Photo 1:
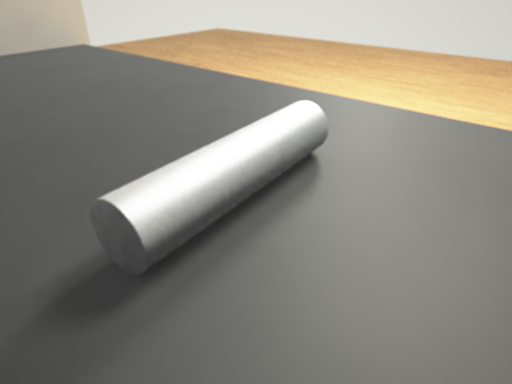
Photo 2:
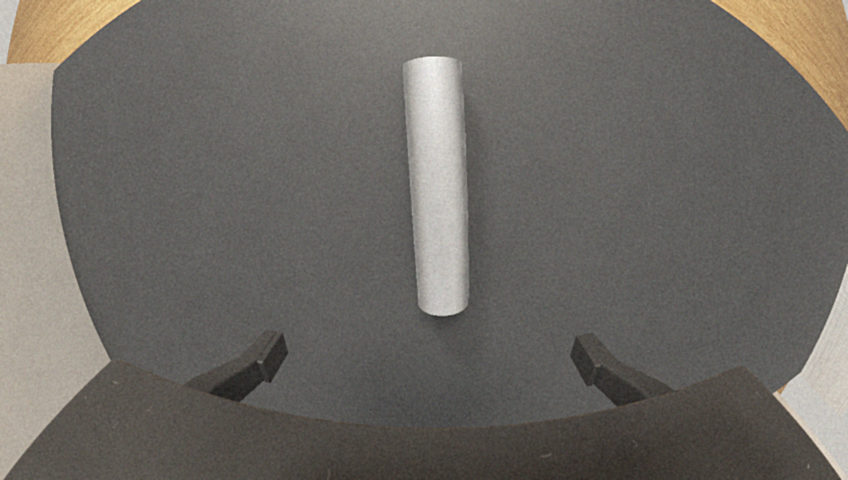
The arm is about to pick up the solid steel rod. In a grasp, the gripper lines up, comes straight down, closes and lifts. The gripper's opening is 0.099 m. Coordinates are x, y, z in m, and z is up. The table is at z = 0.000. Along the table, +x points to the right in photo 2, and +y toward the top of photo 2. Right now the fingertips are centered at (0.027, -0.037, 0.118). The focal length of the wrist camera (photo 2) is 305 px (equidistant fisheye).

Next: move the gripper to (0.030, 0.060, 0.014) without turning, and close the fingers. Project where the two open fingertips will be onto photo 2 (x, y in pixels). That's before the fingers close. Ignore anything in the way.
(350, 87) and (518, 88)

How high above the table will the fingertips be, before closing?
0.014 m

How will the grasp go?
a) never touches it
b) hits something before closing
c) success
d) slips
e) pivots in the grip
e

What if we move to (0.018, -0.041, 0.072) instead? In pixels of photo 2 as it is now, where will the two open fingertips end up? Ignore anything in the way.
(307, 290) and (515, 293)

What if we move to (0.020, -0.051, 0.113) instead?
(283, 360) and (543, 367)
